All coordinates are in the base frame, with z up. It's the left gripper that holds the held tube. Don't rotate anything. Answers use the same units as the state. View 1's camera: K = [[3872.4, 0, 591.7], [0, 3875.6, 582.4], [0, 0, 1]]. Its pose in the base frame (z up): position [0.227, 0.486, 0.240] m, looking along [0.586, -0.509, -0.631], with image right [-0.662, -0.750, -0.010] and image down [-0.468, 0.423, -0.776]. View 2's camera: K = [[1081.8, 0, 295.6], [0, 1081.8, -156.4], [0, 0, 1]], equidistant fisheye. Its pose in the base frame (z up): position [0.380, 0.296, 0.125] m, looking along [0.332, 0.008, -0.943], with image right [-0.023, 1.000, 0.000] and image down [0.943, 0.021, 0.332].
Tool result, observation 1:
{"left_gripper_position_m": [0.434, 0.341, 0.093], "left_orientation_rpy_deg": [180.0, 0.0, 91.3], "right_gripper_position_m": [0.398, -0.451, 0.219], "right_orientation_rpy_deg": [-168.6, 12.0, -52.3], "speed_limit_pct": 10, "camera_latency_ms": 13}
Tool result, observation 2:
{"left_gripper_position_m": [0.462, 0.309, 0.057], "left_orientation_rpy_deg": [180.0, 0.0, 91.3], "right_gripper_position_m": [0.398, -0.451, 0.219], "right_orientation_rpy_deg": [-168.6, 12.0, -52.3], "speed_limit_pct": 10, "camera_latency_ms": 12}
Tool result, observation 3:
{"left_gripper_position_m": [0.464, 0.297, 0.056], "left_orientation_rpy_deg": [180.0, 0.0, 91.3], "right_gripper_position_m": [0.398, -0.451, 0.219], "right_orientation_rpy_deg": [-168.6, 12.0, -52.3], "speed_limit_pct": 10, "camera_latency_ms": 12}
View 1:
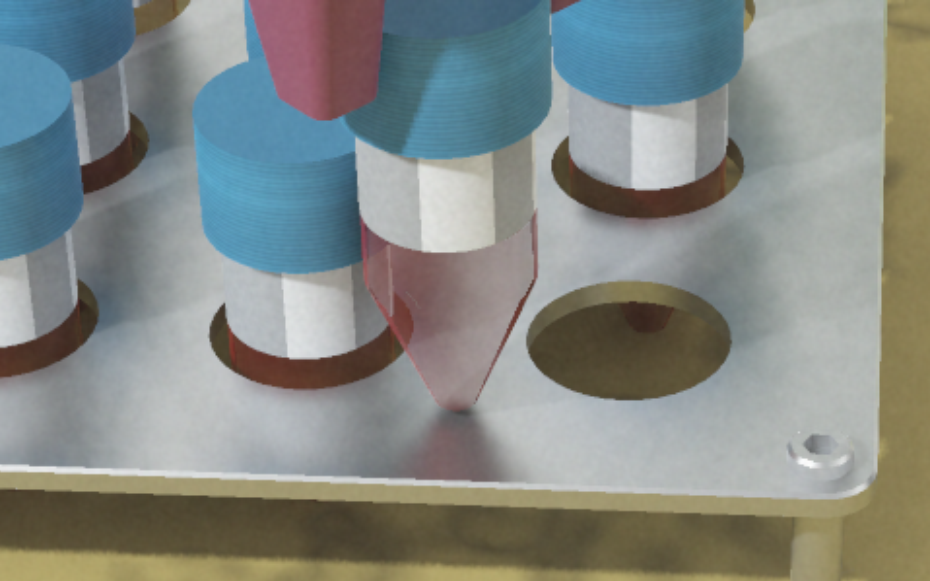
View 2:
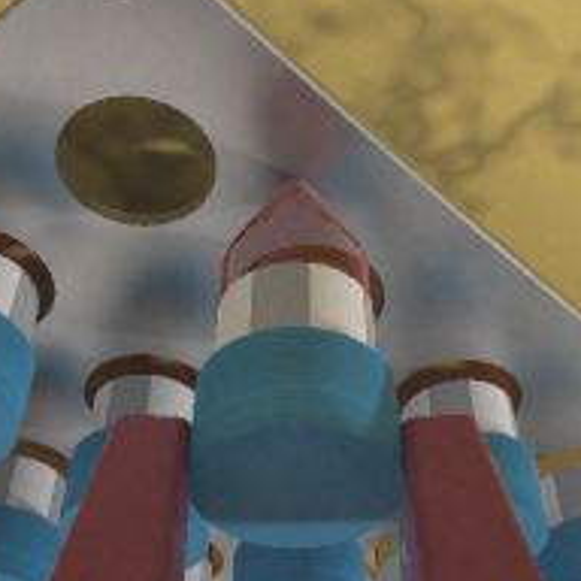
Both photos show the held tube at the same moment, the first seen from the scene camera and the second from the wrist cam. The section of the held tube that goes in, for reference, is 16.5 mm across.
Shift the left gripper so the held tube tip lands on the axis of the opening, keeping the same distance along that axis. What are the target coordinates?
[0.461, 0.277, 0.056]
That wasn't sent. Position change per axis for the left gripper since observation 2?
[0.002, -0.012, -0.001]
